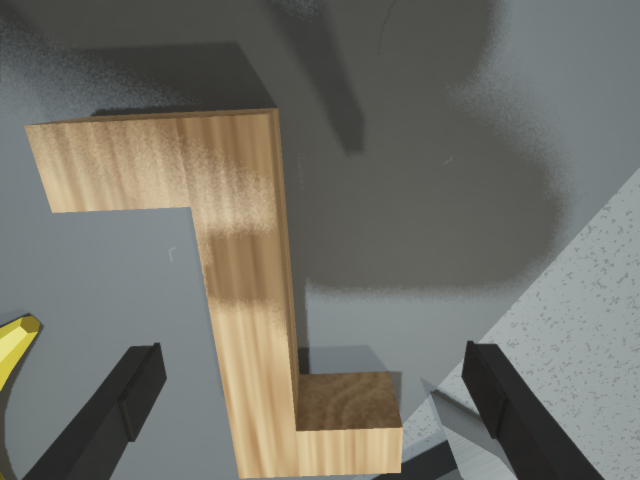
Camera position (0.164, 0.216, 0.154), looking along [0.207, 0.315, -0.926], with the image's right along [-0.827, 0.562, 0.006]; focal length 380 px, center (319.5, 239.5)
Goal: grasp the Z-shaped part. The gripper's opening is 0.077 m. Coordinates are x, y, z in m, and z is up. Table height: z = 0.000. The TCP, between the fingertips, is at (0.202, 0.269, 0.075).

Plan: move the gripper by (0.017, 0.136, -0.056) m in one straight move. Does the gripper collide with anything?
Yes
